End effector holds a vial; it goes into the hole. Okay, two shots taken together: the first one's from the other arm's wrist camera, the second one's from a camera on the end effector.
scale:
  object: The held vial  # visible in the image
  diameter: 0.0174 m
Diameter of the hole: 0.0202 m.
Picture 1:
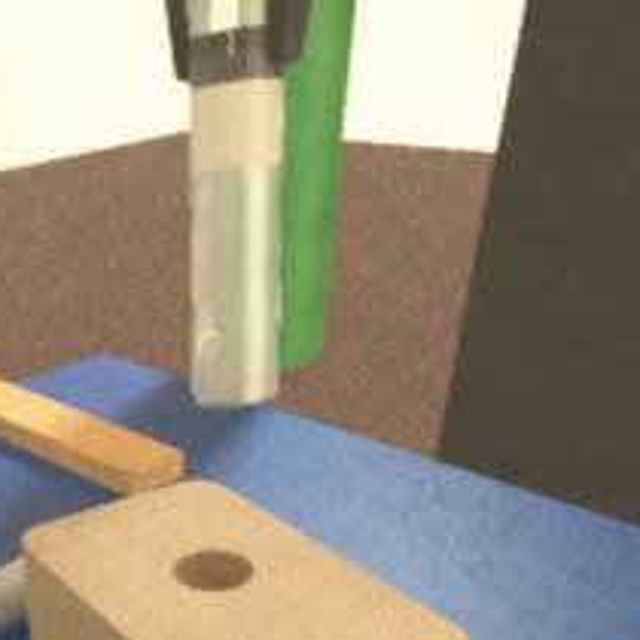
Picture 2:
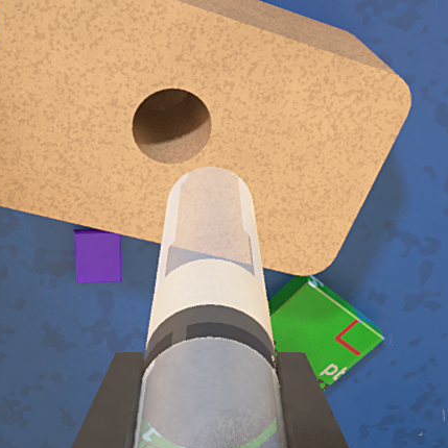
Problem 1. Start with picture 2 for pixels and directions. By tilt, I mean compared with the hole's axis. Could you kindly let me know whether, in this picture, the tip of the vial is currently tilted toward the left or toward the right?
The tip is tilted toward the right.
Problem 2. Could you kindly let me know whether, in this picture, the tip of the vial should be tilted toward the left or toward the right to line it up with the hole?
The tip should be tilted toward the left.
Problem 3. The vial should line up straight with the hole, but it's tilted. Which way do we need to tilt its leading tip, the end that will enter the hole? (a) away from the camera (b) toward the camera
b
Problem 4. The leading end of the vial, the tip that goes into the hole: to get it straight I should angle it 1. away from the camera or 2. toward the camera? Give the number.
2
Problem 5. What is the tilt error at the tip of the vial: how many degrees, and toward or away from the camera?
8° away from the camera
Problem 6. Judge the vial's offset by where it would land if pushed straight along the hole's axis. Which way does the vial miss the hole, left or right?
right
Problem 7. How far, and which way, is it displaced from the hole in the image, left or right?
3.4 mm right
